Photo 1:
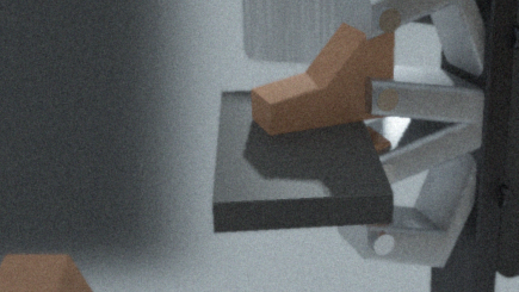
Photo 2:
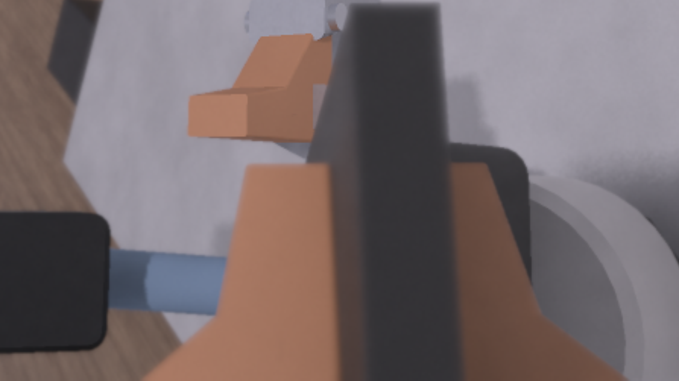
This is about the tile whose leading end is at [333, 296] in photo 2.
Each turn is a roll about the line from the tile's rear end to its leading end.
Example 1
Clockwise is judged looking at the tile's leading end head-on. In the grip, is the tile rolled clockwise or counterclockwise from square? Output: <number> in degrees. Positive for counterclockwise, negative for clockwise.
+0.3
